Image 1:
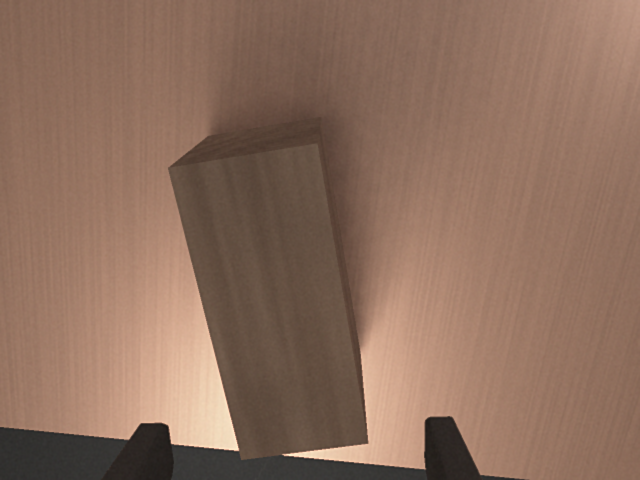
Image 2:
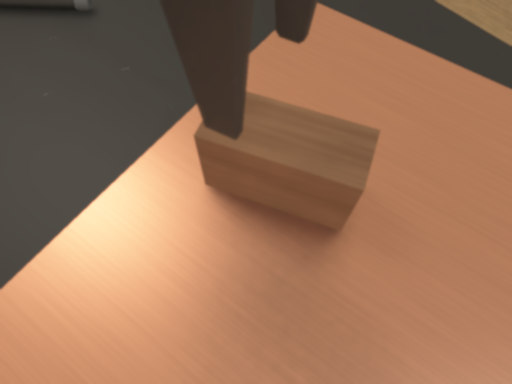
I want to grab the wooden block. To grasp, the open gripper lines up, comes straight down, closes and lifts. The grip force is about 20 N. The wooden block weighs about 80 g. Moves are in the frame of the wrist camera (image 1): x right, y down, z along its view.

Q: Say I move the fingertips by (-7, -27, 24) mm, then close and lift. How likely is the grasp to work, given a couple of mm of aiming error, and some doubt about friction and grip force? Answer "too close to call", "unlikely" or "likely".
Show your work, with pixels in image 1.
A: Open fingertips: (168, 297) and (379, 291)
Their height above the table: 49 mm
Way in: clear.
Between the pads: nothing. They close 2 mm short of it.
Answer: unlikely
